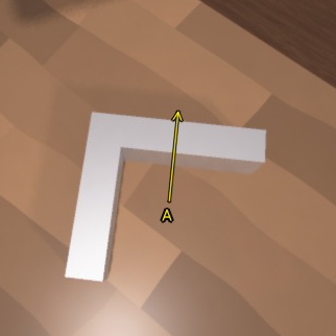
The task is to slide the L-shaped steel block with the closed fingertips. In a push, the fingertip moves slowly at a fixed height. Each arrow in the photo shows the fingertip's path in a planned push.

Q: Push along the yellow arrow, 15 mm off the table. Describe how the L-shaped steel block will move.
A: It slides, and turns counterclockwise by about 25° (seen from above).
